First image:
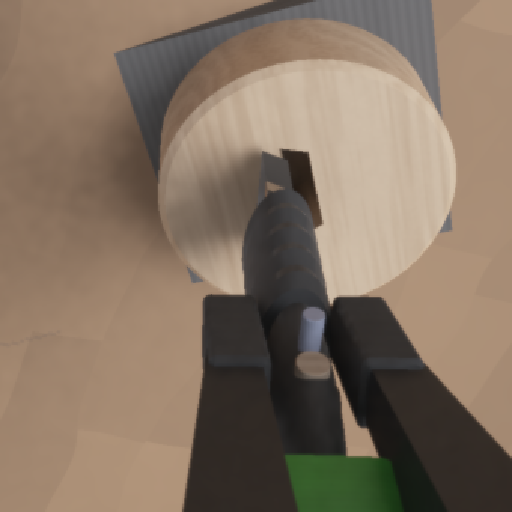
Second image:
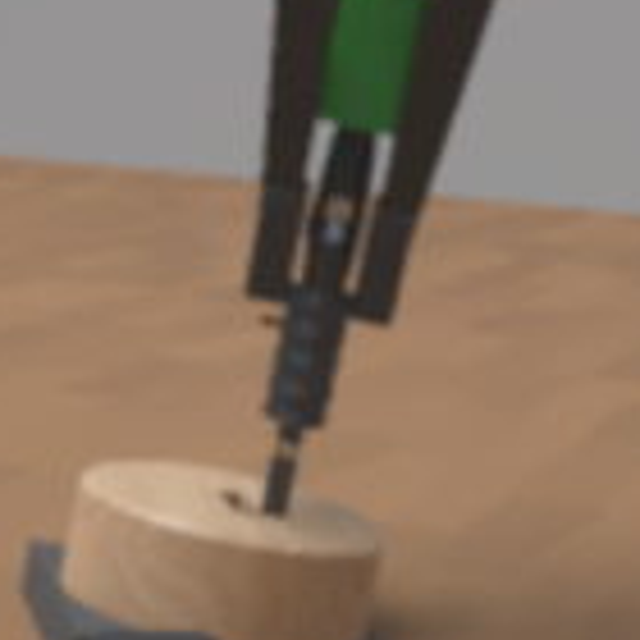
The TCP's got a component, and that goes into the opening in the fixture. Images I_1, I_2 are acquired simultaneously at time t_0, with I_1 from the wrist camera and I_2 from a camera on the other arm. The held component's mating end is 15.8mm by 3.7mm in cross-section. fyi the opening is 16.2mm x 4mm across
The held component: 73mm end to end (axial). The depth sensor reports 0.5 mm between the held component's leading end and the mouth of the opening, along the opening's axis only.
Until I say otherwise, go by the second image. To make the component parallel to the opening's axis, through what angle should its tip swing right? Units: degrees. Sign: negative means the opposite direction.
0.0
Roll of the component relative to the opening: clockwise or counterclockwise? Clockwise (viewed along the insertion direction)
Clockwise
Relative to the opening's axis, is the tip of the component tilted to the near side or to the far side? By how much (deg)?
0.6° to the near side
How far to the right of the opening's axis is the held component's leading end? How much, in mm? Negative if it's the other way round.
5
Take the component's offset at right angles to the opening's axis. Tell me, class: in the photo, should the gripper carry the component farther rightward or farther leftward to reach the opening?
It should carry it farther leftward.
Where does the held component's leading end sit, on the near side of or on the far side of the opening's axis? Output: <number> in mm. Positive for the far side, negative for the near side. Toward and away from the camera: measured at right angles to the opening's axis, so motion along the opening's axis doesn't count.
0
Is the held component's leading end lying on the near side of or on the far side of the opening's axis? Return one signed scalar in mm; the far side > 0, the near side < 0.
0
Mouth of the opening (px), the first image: (302, 192)
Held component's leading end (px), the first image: (269, 195)
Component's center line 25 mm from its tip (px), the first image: (286, 311)
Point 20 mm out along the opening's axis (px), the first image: (320, 279)
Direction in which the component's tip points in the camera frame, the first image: [0.02, -0.60, 0.80]
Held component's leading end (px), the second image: (274, 507)
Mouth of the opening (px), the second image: (239, 504)
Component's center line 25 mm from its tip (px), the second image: (312, 333)
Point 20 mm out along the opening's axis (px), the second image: (269, 365)
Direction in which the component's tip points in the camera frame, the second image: [-0.22, 0.96, 0.17]
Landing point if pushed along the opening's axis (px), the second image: (273, 511)
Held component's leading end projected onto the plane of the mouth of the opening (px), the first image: (269, 193)
